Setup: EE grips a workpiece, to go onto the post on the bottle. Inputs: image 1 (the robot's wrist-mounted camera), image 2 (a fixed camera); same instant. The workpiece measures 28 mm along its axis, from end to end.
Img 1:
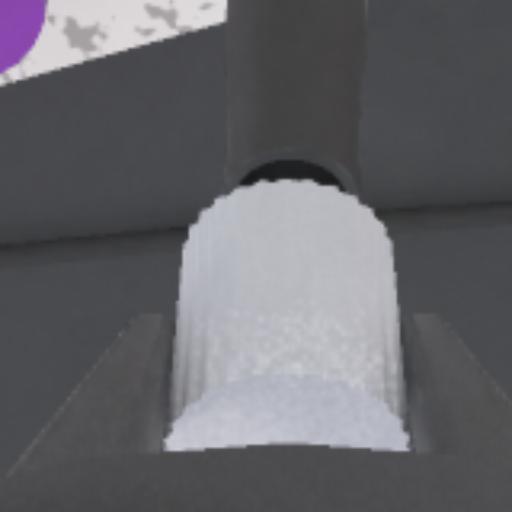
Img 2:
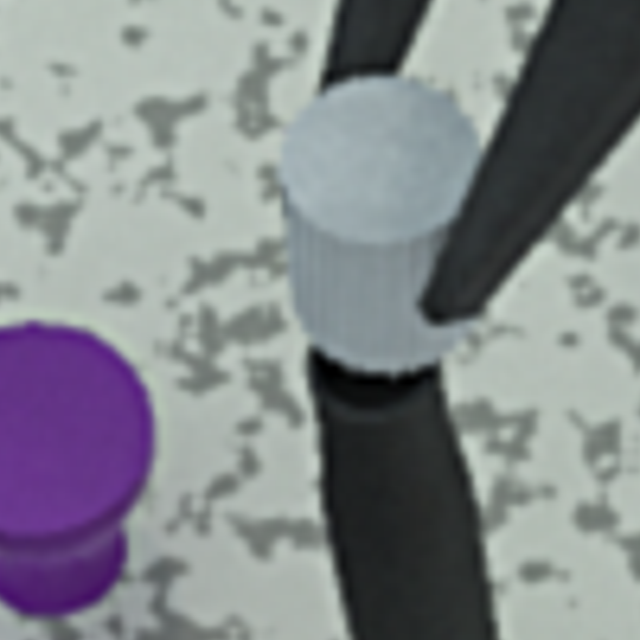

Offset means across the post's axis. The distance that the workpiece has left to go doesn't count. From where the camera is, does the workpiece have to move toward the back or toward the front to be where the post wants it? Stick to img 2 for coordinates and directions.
front

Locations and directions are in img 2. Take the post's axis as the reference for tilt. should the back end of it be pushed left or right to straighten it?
left

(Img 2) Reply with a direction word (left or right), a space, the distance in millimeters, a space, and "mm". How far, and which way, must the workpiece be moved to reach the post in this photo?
left 3.5 mm

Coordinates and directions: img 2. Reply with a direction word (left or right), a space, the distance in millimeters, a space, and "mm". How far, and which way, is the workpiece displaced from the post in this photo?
right 3.5 mm

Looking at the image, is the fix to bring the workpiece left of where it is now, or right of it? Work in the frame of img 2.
The fix is to bring it left.
